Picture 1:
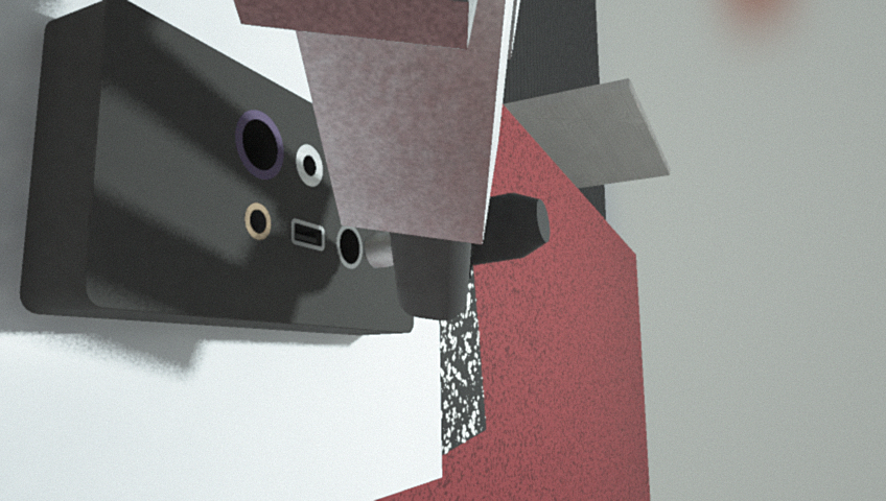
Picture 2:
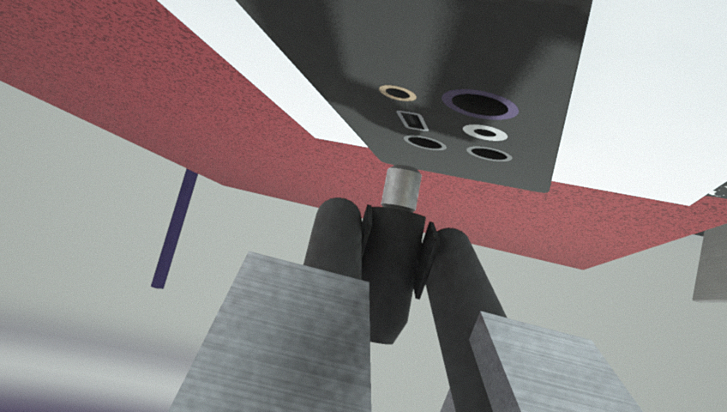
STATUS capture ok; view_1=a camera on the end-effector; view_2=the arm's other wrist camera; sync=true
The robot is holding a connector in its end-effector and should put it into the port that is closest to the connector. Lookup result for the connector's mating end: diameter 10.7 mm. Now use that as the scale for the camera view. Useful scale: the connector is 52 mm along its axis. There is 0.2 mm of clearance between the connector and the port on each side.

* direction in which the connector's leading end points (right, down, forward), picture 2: [0.19, -0.98, 0.11]

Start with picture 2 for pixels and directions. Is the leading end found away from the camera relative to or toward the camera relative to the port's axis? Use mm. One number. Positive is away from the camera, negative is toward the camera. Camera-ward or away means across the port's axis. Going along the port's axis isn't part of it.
-3.5

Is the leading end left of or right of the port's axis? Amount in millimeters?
4.0 mm left
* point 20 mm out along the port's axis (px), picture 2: (409, 204)
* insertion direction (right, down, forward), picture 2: [0.25, -0.96, 0.12]

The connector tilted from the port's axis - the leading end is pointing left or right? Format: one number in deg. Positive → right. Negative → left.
-4

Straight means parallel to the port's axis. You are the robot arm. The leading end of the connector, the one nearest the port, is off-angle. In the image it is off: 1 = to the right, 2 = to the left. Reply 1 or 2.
2
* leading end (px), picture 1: (369, 250)
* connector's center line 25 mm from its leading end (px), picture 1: (447, 237)

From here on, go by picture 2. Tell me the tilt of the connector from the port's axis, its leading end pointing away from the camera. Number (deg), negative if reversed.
-1
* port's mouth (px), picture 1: (349, 246)
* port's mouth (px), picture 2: (425, 142)
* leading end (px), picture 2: (405, 167)
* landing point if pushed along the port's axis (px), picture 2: (413, 137)
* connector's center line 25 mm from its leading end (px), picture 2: (390, 248)
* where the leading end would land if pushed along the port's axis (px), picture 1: (341, 254)
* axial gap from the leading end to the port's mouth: 9.9 mm

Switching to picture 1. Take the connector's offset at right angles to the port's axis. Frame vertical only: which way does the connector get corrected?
Toward the top

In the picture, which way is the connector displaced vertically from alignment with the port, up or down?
Down
